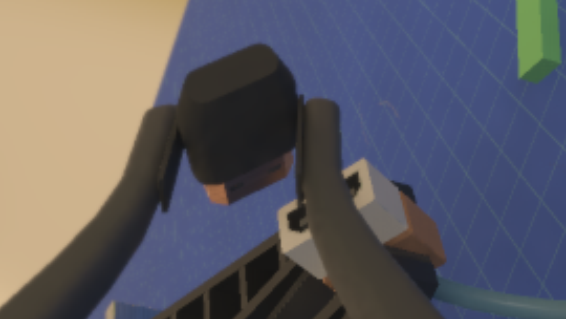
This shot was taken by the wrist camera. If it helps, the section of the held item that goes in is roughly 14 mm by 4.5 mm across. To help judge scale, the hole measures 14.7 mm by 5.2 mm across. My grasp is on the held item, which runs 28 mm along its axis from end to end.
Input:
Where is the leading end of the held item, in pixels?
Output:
[252, 180]

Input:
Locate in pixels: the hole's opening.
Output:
[324, 205]

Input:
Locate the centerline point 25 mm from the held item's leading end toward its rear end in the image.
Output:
[234, 87]

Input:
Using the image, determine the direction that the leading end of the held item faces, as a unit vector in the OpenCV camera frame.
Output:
[0.03, 0.69, 0.73]

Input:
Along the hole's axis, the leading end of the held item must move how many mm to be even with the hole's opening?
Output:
15 mm

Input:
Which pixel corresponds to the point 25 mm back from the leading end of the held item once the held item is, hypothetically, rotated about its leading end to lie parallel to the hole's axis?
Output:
[140, 93]

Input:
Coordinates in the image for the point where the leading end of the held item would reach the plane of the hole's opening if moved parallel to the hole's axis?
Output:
[308, 224]

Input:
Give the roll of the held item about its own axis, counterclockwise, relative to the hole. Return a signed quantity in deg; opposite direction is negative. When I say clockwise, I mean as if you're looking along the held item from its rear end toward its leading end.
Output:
16

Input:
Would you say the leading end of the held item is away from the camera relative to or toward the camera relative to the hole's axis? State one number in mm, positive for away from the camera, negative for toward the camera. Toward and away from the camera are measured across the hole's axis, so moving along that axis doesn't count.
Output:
0

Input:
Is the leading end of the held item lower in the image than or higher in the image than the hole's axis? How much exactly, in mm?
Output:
Lower, 4 mm

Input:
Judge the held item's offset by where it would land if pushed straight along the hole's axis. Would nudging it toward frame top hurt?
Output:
No

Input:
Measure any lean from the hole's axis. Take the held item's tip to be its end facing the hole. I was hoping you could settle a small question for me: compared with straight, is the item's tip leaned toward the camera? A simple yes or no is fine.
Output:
No

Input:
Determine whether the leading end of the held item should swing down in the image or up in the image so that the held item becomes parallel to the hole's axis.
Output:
Up

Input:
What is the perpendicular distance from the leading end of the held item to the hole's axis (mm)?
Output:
4 mm
